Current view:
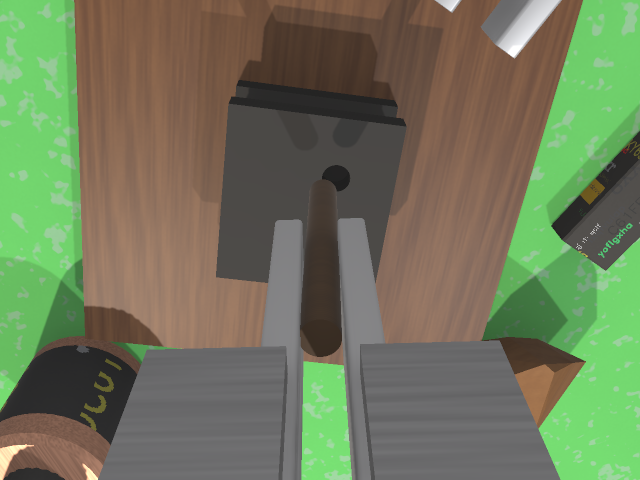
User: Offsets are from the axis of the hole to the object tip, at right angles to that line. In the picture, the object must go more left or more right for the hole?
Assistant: More right
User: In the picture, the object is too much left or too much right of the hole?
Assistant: Too much left
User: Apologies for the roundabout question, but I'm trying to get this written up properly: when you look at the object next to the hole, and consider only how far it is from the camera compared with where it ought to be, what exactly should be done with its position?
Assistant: Move it farther from the camera
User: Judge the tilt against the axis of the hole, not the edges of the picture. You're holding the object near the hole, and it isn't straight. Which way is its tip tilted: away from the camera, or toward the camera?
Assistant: away
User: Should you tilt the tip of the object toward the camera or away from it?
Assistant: toward
